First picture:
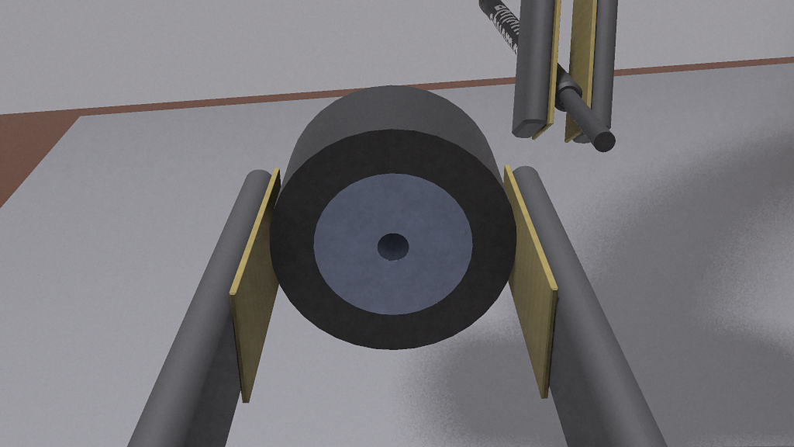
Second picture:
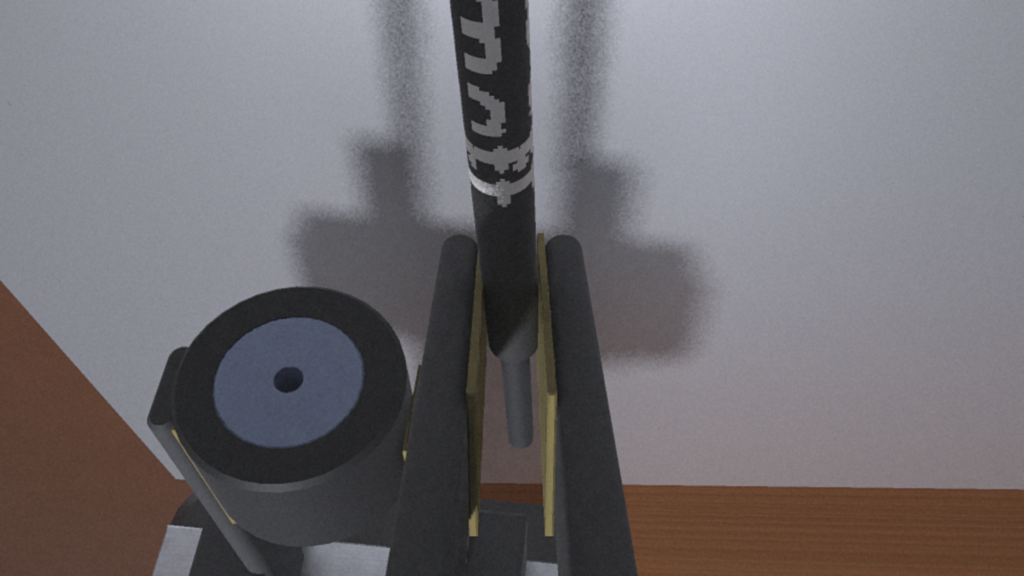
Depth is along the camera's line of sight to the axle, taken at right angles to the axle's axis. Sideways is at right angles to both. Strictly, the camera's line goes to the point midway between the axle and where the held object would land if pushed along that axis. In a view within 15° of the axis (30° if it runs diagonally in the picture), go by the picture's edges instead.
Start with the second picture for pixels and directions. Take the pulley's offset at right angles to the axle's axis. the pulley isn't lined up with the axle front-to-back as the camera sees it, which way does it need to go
forward, toward the camera
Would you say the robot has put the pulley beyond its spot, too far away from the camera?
Yes
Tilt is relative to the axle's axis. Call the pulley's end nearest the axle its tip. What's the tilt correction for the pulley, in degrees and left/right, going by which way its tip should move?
2° left
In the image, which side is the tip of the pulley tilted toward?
Right
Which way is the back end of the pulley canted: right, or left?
It's canted left.
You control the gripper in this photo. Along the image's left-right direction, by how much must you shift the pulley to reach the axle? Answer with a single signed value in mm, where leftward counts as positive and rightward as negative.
-28.2 mm
